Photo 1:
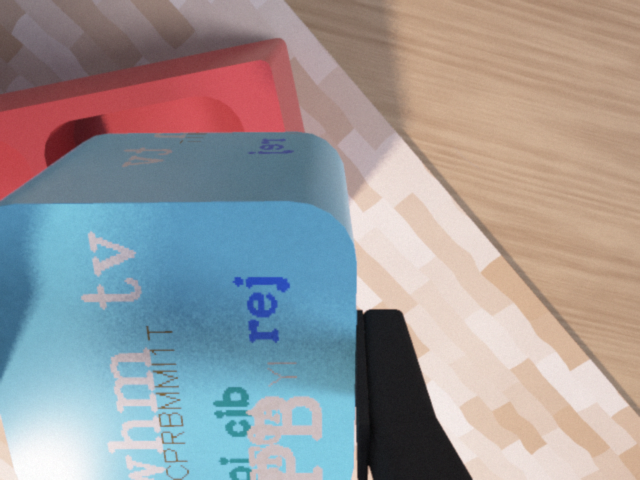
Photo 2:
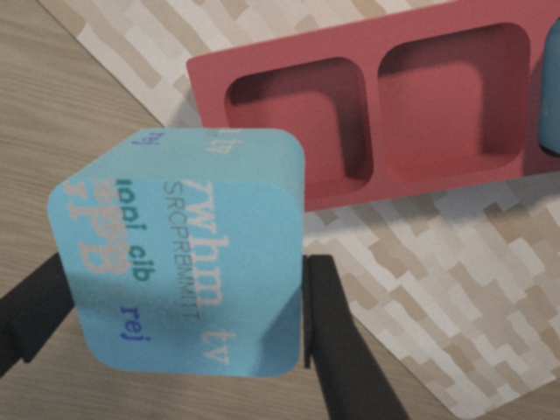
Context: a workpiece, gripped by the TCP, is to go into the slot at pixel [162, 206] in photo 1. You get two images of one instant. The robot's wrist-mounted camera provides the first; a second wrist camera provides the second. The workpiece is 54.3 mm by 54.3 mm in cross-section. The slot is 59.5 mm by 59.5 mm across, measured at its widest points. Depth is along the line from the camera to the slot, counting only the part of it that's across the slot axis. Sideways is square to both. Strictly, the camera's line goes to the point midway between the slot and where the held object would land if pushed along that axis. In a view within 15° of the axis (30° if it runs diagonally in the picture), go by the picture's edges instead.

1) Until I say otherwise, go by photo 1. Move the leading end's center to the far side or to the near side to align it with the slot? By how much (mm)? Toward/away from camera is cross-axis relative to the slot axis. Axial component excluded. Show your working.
Photo 1: leading end at x=214, y=261, slot at x=162, y=206
Photo 2: leading end at x=218, y=211, slot at x=301, y=137
Let g be the gap along the axis, d the offset away from photo 1's camera, and s the offset to the right in photo 1
s ≈ 17.4 mm
In photo 1 it looks 3.3 mm out along the axis: 0.45 g + 0.89 d - 0.09 s = 3.3
In photo 2 it looks 21.5 mm out along the axis: 0.25 g - 0.78 d - 0.58 s = 21.5
Solving: g = 55.6 mm, d = -22.7 mm
Final answer: 22.7 mm to the far side
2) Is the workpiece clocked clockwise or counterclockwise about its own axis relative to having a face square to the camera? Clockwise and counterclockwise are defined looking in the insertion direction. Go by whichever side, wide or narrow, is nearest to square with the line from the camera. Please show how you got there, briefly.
Across its leading end, its midline runs from x=84, y=262 to x=344, y=260
Square to the camera, that would run from x=86, y=216 to x=335, y=303
So it's rolled about 22° counterclockwise
Final answer: Counterclockwise
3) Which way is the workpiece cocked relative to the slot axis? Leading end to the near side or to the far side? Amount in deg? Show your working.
If it were straight, the workpiece would be seen about 29° from end-on
It's seen about 27° from end-on
Its back end leans 29 - 27 = 2° to the near side, so its leading end points to the far side
Final answer: 2 deg to the far side
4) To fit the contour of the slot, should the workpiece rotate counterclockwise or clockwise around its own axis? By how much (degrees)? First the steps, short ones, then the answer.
Across its leading end, its midline runs from x=84, y=262 to x=344, y=260
Matched to the slot, that would run from x=90, y=283 to x=342, y=237
So it's rolled about 11° clockwise
Final answer: 11 deg counterclockwise
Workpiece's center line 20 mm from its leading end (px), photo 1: x=197, y=308
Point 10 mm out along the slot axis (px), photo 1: x=153, y=219
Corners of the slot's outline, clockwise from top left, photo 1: x=31, y=128, x=233, y=88, x=281, y=277, x=102, y=306
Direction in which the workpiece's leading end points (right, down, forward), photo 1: [0.00, -0.39, 0.92]
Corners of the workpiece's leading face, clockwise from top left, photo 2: x=120, y=127, x=305, y=128, x=302, y=283, x=149, y=278
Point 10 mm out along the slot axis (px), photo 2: x=301, y=143
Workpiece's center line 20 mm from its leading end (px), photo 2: x=203, y=244
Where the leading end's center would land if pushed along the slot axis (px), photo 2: x=240, y=159
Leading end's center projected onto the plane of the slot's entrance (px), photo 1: x=250, y=175
